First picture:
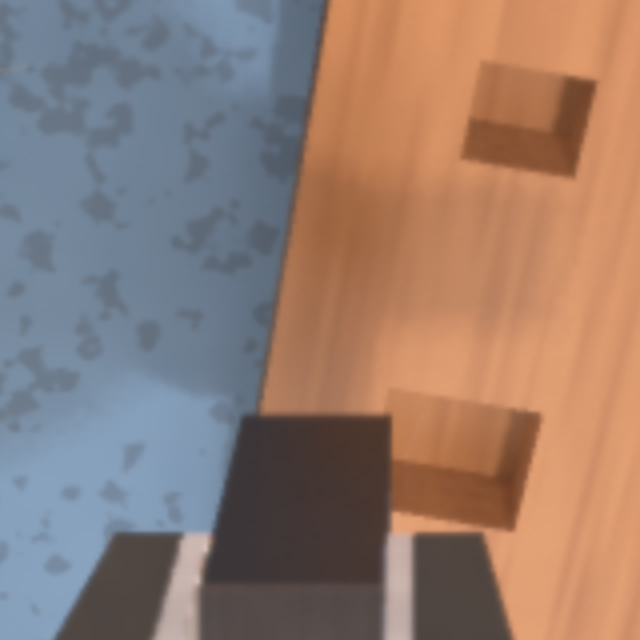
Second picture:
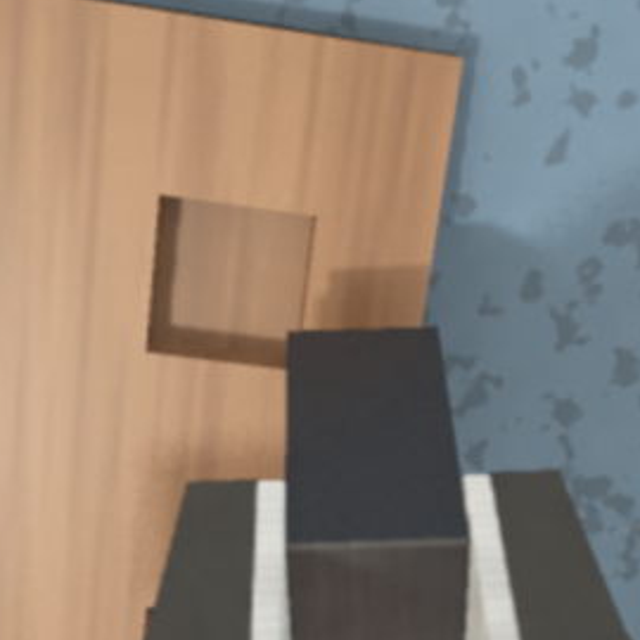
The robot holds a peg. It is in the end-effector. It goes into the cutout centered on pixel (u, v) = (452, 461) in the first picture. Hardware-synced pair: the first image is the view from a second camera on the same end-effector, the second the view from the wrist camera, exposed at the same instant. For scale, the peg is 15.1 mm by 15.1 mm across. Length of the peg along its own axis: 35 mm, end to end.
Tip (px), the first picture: [317, 487]
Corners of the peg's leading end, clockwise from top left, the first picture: [242, 412], [391, 412], [391, 561], [242, 561]
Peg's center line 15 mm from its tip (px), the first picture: [307, 560]
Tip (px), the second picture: [363, 391]
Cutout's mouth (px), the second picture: [229, 285]
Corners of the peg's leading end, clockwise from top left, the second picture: [286, 328], [438, 324], [434, 449], [293, 454]
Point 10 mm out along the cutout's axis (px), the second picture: [228, 298]
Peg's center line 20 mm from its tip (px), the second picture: [371, 509]
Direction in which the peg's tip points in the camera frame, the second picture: [-0.04, -0.66, 0.75]
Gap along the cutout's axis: 14.0 mm
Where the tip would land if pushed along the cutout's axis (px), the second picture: [353, 365]
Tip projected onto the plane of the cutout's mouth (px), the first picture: [330, 388]
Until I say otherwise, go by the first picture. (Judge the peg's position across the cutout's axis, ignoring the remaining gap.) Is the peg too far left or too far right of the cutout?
left
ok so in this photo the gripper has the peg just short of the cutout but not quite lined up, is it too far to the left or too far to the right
too far to the left
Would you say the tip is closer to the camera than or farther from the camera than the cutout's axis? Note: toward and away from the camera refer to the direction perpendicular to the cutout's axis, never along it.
Closer
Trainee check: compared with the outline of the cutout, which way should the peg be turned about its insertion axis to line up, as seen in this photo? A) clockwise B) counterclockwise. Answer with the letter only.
A
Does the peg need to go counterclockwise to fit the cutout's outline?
No
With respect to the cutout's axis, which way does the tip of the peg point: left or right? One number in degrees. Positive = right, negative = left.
-1
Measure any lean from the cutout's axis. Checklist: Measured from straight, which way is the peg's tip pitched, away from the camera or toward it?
The tip is pitched 20° away from the camera.
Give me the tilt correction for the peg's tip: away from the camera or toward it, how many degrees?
Toward the camera, 20°
